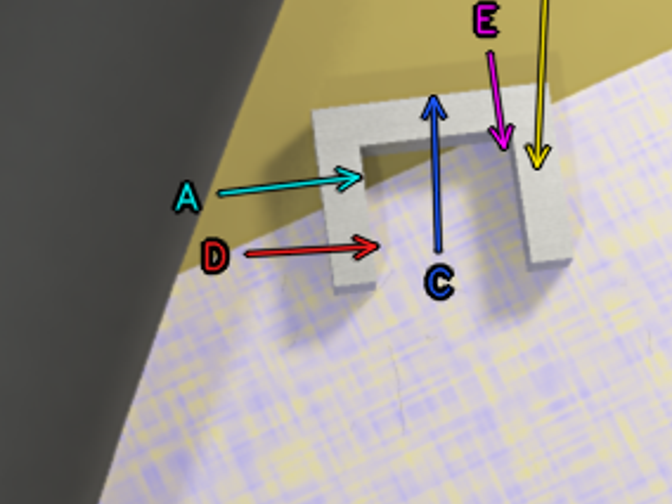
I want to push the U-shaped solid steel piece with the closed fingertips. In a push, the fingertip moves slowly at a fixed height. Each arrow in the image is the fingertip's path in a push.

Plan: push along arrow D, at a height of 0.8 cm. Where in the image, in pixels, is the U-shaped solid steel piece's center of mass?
(437, 169)

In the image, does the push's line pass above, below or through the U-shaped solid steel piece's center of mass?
Below it

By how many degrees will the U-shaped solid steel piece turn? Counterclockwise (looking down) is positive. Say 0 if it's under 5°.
15
